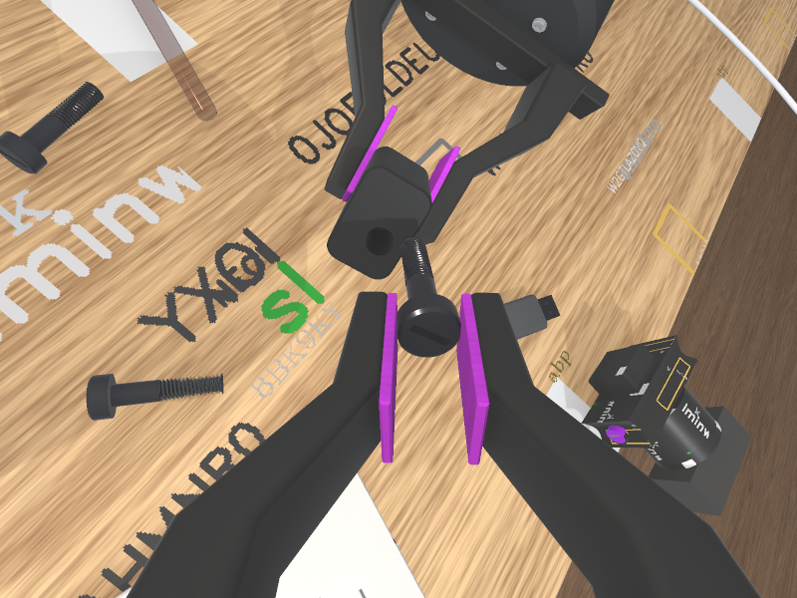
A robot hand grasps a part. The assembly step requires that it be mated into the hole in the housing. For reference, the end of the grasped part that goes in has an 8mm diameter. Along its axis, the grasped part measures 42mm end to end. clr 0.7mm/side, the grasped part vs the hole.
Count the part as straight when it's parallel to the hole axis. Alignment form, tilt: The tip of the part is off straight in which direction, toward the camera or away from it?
The tip is off straight by 7° toward the camera.
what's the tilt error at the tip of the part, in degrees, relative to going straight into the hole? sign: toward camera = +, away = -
+7°
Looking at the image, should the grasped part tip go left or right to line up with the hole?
left
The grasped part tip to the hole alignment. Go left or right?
left
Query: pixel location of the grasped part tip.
(413, 248)
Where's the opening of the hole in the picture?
(379, 241)
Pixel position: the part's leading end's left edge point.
(400, 247)
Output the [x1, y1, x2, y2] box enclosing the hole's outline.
[365, 227, 394, 255]
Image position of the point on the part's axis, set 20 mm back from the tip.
(420, 284)
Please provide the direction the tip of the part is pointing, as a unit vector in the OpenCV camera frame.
[-0.07, -0.58, 0.82]
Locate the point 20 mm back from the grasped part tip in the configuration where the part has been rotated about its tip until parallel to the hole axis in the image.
(413, 275)
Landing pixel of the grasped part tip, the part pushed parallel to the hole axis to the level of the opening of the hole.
(413, 242)
